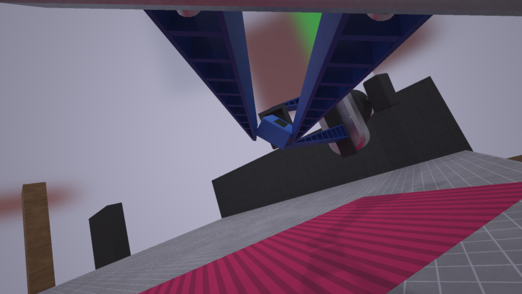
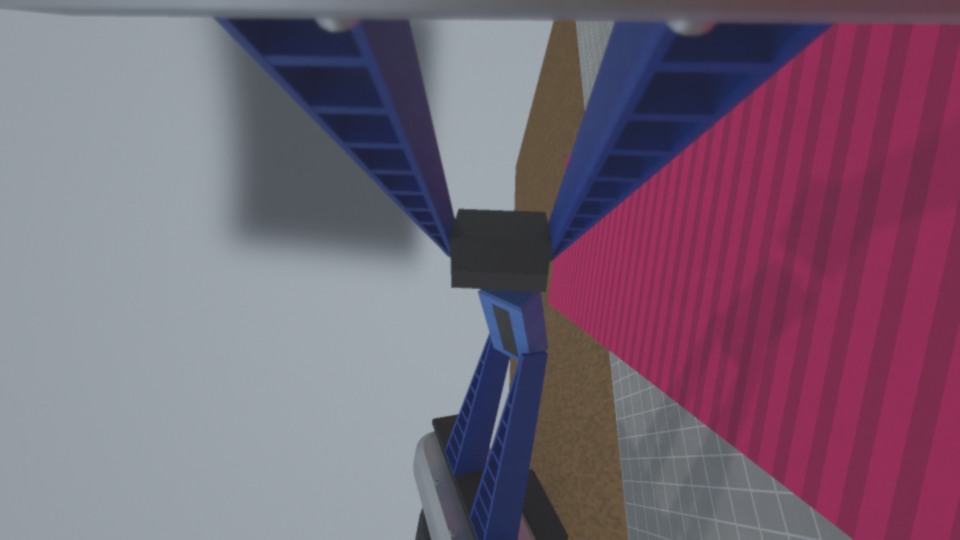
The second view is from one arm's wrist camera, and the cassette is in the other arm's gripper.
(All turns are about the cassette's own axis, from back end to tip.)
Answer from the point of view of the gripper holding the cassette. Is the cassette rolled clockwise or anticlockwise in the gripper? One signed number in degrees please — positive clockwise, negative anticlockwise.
+25
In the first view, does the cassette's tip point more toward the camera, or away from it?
Away
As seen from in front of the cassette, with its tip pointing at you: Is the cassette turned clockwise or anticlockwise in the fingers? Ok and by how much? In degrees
Anticlockwise, 25°
